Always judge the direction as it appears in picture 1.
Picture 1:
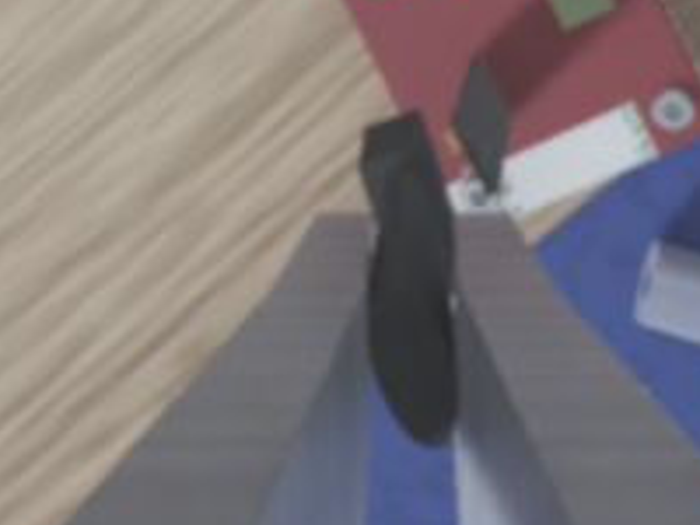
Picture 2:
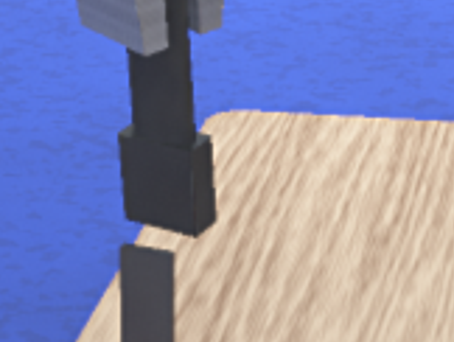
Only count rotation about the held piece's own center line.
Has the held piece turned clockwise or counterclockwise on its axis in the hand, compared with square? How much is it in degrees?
counterclockwise, 19°
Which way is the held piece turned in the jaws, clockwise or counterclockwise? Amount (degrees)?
counterclockwise, 19°
